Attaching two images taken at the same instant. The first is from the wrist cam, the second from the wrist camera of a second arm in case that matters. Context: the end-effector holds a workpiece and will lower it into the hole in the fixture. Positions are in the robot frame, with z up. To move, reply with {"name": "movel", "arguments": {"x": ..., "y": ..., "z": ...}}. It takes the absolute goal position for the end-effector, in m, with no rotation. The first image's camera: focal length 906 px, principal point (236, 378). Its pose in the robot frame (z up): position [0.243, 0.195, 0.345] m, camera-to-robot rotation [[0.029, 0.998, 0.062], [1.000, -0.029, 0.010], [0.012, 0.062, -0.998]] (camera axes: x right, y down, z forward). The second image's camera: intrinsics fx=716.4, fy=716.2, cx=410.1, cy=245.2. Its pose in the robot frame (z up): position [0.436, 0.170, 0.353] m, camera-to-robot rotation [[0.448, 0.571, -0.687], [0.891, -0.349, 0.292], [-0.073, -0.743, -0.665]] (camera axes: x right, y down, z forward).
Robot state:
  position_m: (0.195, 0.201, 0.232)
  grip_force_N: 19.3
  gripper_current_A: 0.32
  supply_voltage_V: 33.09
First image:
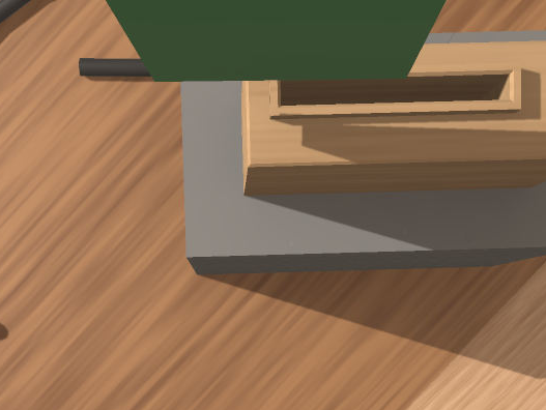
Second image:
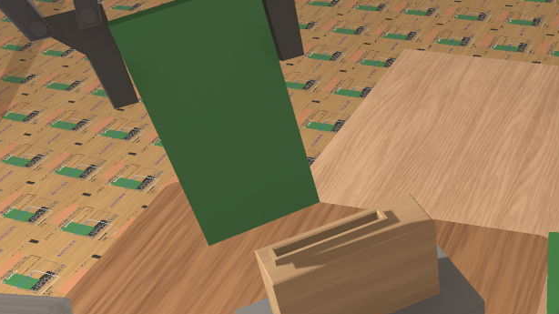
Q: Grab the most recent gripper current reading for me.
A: 0.32 A
